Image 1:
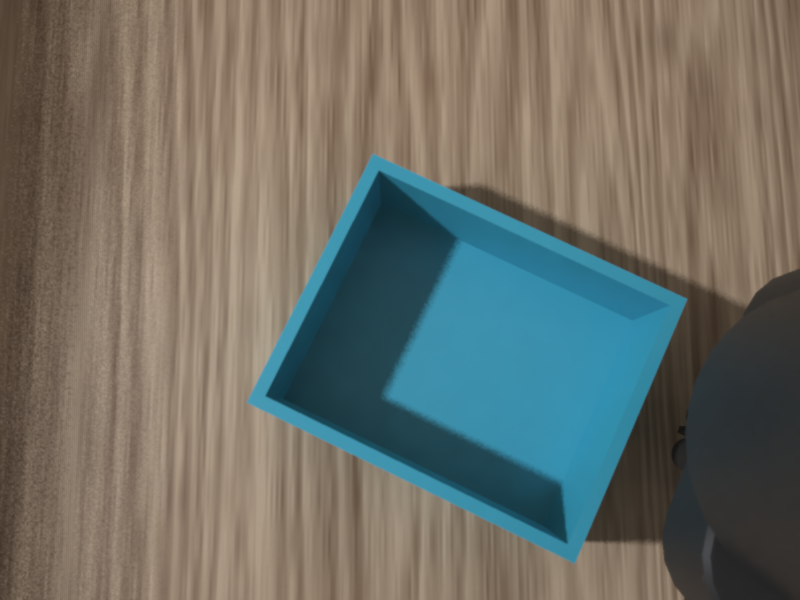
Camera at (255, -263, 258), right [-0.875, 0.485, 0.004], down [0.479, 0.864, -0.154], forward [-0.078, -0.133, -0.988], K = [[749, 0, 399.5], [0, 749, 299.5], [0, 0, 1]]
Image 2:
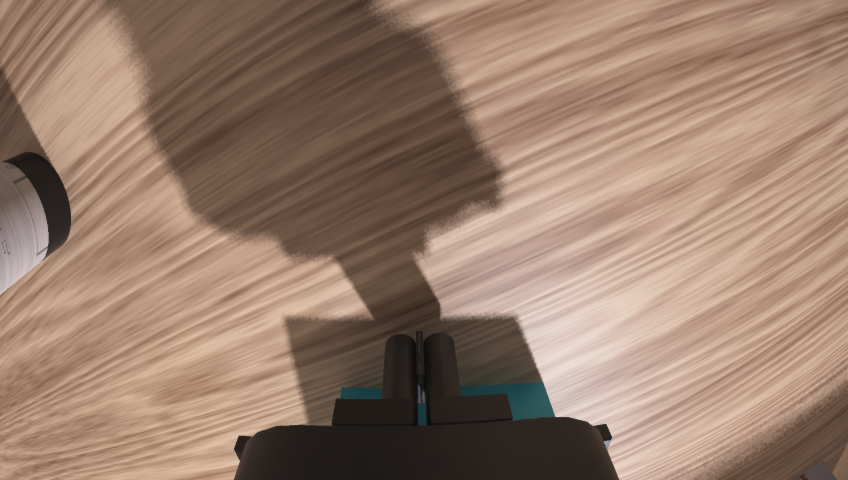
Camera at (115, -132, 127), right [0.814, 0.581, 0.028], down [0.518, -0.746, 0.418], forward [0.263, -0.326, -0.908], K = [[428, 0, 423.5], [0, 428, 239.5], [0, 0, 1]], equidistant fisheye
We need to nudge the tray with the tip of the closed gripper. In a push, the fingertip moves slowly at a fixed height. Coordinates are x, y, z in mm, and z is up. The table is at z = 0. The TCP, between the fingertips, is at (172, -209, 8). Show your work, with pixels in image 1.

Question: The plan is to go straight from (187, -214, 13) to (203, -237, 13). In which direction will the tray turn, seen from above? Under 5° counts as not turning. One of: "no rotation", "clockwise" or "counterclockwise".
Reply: Center of mass: (462, 356)
Path: (654, 446) to (574, 408)
Looking along the push, its line passes 1 mm right of the center of mass.
That leaves almost no lever to turn it.
Answer: no rotation
